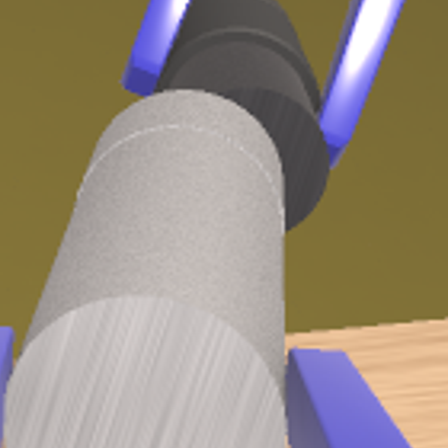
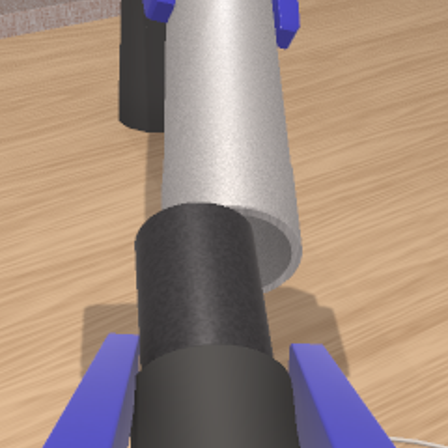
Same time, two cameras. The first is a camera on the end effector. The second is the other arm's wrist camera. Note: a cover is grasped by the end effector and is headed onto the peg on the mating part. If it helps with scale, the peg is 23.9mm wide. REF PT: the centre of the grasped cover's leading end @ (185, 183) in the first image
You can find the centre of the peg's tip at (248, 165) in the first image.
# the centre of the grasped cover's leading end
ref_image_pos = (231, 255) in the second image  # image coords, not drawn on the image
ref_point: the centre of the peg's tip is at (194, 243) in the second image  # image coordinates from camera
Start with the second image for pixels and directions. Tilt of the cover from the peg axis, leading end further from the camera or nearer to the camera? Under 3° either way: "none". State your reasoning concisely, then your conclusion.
Leading end at (231, 255)
50 mm back along its center line: (223, 99)
If it were straight, that would be at (209, 96)
The difference has a component of 4.8 px further from the camera
At about 3.15 px/mm, that's 4.8 / 3.15 = 1.5 mm
Its back end leans asin(1.5 / 50) = 2° that way, so its leading end points nearer to the camera
=> none
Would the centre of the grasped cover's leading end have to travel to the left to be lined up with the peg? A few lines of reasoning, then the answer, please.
Leading end at (231, 255), peg at (194, 243)
Gap along the axis ≈ 1.2 mm
Pushed straight on, it lands at (231, 260)
Its miss has a component of 35.2 px to the right
Scale that way ≈ 4.99 px/mm
Offset = 35.2 / 4.99 = 7.1 mm
=> Yes
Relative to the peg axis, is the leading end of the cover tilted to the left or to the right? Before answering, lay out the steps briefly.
Leading end at (231, 255)
50 mm back along its center line: (223, 99)
If it were straight, that would be at (209, 96)
The difference has a component of 13.7 px to the right
At about 4.2 px/mm, that's 13.7 / 4.2 = 3.3 mm
Its back end leans asin(3.3 / 50) = 4° that way, so its leading end points to the left
=> Left
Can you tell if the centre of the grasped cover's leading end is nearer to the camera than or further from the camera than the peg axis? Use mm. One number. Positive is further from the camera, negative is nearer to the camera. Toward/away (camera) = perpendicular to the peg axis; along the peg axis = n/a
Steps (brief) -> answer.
The second image: leading end at (231, 255), peg at (194, 243)
The first image: leading end at (185, 183), peg at (248, 165)
Let g be the gap along the axis, d the offset away from the second image's camera, and s the offset to the right in the second image
s ≈ 7.1 mm
In the second image it looks -3.3 mm out along the axis: 0.76 g - 0.65 d + 0.02 s = -3.3
In the first image it looks 0.6 mm out along the axis: 0.27 g + 0.72 d - 0.63 s = 0.6
Solving: g = 1.1 mm, d = 6.6 mm
=> 6.6
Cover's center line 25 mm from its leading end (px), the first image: (176, 233)
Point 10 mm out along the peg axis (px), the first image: (252, 183)
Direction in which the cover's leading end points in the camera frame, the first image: [0.19, -0.24, 0.95]
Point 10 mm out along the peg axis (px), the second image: (190, 206)
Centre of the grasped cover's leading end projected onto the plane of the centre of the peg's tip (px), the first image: (184, 180)
